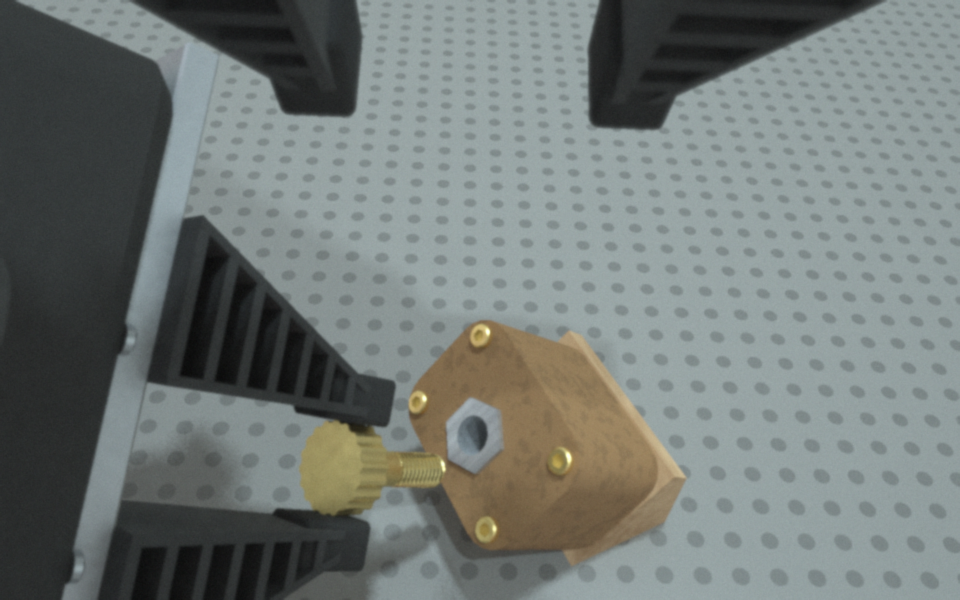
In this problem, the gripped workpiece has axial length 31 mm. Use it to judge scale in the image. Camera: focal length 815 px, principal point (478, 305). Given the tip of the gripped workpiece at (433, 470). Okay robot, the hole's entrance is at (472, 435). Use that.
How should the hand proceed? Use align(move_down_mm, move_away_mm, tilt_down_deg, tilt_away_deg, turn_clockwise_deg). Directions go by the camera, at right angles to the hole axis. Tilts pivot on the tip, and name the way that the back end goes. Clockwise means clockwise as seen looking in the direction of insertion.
align(-9.1, -7.8, -3, 0, 0)
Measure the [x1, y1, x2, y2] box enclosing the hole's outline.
[457, 415, 487, 455]
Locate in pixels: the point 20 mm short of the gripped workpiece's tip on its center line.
(370, 468)
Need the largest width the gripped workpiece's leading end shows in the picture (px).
34
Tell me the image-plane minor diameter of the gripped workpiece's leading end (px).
24
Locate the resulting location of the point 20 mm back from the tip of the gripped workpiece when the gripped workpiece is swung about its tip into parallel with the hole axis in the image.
(370, 464)
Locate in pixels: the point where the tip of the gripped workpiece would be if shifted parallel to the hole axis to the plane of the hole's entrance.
(442, 471)
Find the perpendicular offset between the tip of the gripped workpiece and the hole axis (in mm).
12
